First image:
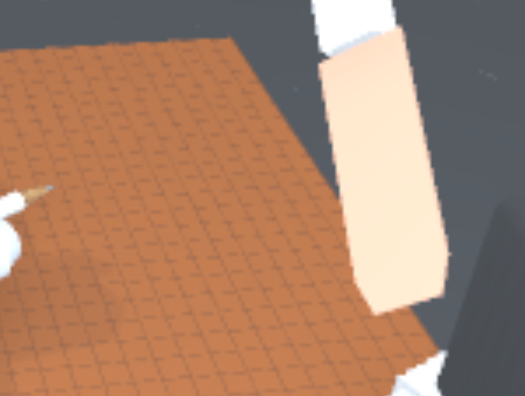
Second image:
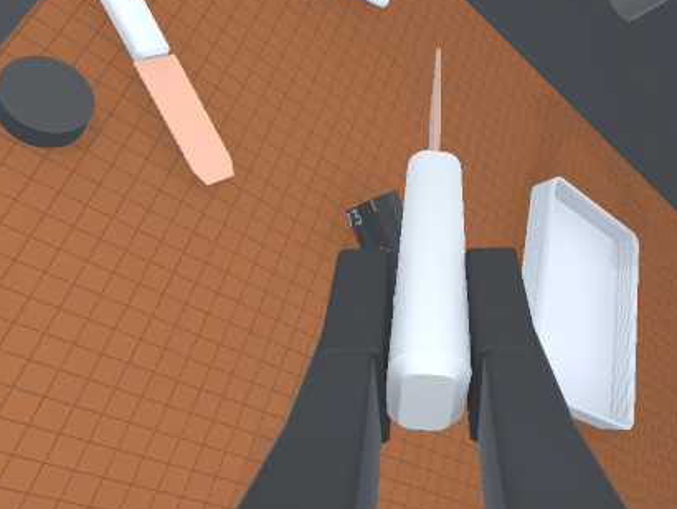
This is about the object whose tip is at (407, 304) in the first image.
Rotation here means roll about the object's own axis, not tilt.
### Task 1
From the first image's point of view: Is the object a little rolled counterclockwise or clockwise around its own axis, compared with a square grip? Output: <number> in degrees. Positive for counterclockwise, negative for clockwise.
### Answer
5.6

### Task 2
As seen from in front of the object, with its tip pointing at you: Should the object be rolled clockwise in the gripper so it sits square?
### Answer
yes

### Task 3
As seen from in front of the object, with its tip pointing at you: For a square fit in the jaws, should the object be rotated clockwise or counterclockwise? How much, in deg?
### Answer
5.6 deg clockwise
